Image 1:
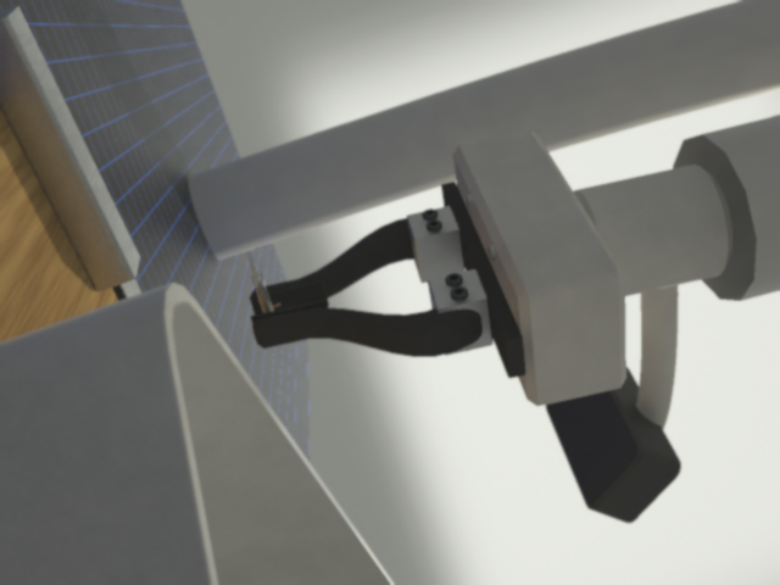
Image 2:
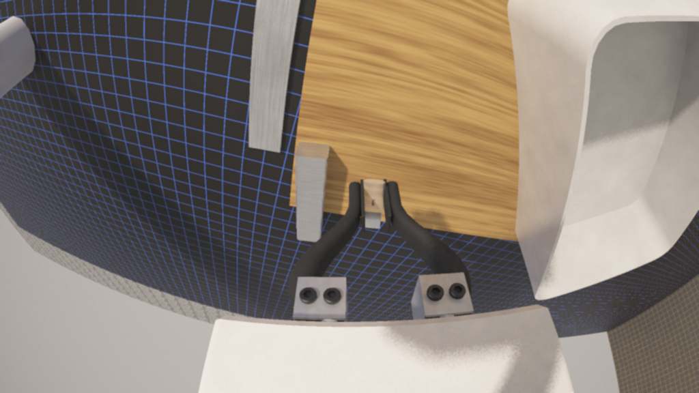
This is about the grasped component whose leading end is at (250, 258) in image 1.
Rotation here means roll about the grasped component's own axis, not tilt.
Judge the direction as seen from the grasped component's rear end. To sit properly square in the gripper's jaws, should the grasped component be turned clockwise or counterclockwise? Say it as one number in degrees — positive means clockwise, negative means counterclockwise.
-8
